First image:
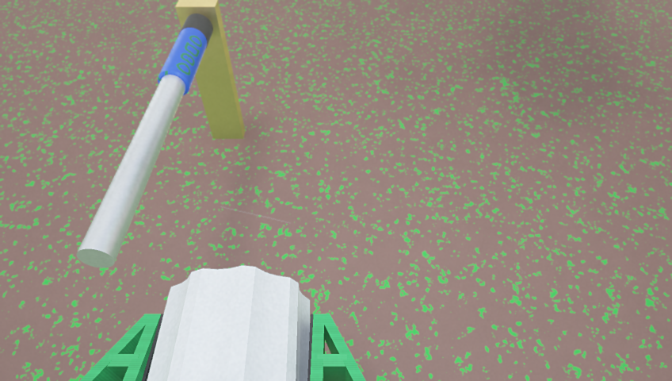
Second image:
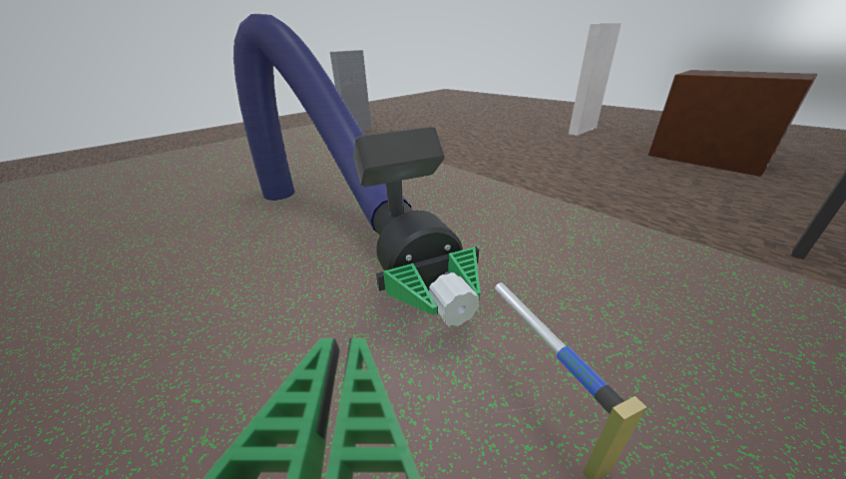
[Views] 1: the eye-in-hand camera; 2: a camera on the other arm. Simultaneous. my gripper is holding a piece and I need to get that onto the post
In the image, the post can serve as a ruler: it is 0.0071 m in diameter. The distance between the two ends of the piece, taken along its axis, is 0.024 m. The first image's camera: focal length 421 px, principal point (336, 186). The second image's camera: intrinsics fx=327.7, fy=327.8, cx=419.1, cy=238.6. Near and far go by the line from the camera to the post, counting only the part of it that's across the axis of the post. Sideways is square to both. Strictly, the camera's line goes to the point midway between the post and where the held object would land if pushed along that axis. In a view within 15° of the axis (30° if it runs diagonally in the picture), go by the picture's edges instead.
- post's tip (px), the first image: (95, 258)
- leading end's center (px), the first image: (241, 301)
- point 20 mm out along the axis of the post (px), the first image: (50, 359)
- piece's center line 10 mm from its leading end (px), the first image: (235, 346)
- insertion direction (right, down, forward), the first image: [0.00, -0.74, 0.67]
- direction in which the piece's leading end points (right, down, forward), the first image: [-0.04, -0.74, 0.67]
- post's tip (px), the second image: (499, 287)
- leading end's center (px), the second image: (461, 309)
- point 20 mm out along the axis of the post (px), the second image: (483, 271)
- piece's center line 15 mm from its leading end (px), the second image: (451, 296)
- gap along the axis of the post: 3 mm
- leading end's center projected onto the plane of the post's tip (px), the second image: (463, 312)
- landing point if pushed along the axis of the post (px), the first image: (243, 289)
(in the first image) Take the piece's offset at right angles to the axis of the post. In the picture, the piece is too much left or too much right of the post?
Too much right
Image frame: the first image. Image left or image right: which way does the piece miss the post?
Image right
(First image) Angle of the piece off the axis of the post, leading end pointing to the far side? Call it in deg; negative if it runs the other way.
1
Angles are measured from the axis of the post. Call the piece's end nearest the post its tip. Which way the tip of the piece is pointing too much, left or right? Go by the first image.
It points too much to the left.
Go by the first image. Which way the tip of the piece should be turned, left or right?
It should be turned to the right.
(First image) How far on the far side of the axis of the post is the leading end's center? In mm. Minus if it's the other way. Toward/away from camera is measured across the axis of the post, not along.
1
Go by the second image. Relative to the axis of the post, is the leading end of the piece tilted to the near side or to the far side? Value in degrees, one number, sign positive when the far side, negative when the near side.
1
